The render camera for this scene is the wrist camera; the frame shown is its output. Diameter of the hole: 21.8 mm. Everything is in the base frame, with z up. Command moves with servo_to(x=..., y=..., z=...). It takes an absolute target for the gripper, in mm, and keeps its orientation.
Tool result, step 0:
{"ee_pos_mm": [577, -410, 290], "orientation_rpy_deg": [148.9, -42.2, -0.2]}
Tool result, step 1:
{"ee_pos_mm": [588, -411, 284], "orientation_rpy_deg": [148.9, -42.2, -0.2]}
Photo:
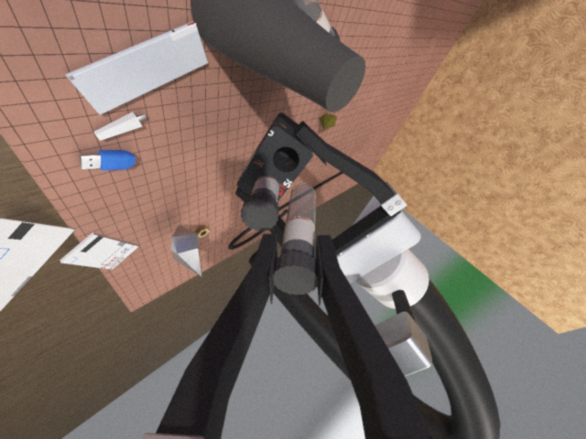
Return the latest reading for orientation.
[148.9, -42.2, -0.2]
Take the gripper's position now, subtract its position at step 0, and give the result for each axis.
[11, -1, -6]
